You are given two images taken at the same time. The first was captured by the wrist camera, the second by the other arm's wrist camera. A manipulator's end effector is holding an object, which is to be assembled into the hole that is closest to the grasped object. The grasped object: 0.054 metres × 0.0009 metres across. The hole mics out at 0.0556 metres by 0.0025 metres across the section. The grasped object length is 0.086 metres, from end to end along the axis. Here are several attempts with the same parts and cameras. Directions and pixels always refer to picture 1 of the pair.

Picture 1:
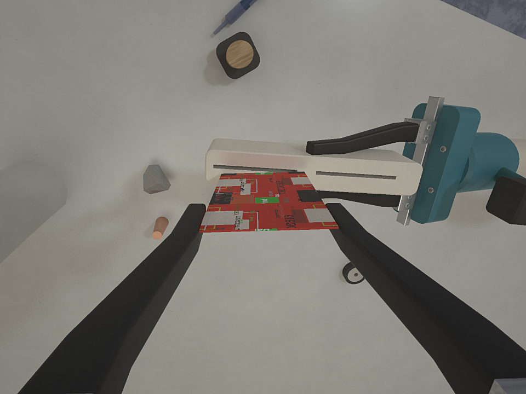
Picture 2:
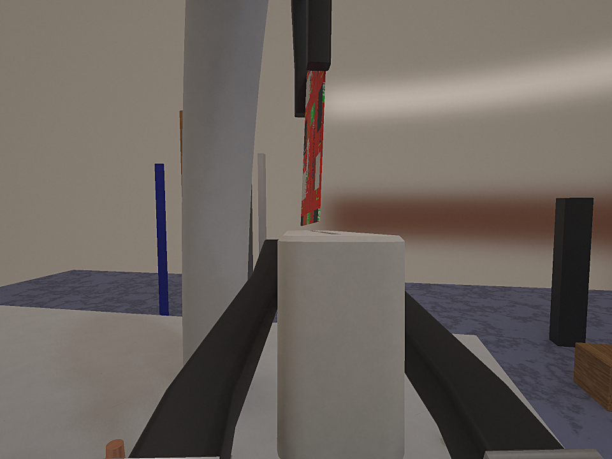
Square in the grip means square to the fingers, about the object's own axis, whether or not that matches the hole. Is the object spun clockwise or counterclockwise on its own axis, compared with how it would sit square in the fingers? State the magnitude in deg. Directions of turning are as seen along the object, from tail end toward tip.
Counterclockwise, 2°
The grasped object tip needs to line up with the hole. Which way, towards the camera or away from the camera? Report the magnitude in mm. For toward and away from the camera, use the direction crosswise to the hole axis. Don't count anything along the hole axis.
Towards, 2.6 mm
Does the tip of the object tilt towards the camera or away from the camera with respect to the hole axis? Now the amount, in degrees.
Away, 3°
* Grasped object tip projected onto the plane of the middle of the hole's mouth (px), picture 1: (262, 171)
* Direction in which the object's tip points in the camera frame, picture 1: [-0.02, -0.32, 0.95]
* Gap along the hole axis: 3.2 mm

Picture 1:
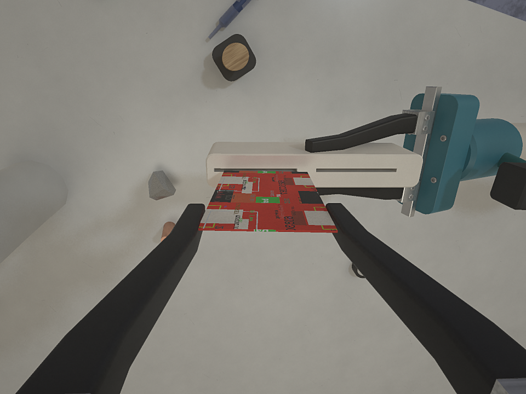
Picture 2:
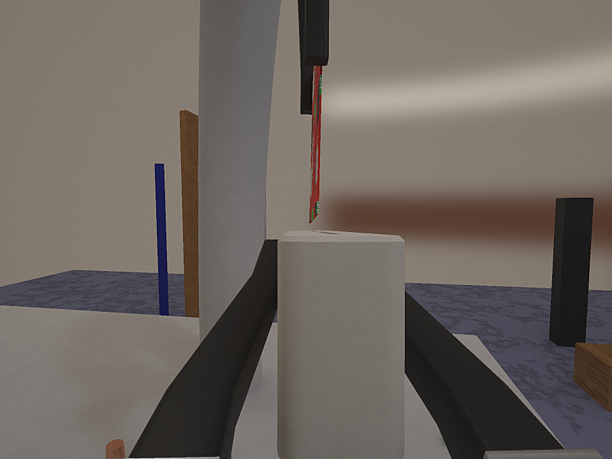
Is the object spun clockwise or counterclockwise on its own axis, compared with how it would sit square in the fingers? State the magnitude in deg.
0°
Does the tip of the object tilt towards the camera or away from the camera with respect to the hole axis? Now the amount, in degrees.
Away, 2°
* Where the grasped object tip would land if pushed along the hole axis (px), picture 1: (265, 169)
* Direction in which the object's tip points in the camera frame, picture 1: [0.01, -0.34, 0.94]
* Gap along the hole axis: 5.4 mm

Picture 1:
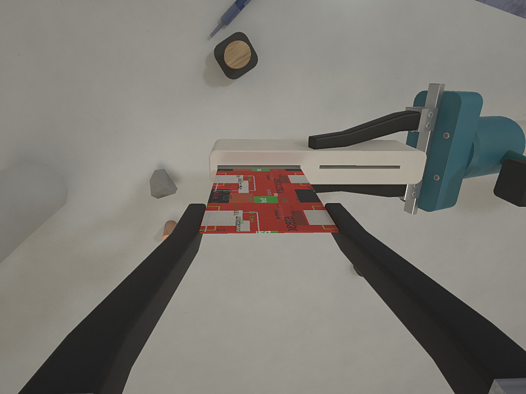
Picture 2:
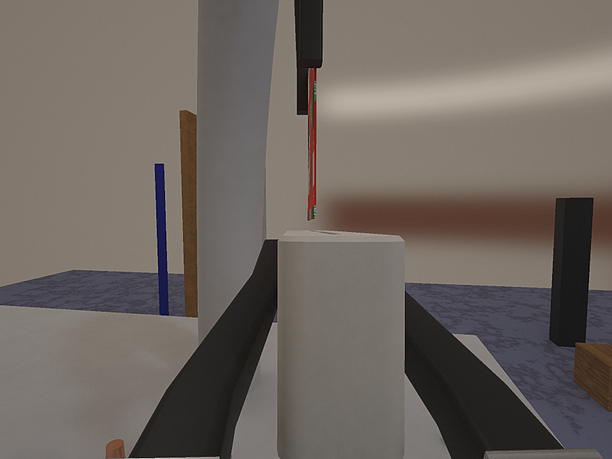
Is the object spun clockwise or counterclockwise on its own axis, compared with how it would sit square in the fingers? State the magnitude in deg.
0°
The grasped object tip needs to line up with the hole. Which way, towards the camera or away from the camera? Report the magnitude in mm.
0.0 mm
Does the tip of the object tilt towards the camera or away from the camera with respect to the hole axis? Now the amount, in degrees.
0°
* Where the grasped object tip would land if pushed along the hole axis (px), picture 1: (259, 166)
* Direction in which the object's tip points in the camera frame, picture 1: [-0.05, -0.36, 0.93]
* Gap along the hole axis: 5.5 mm
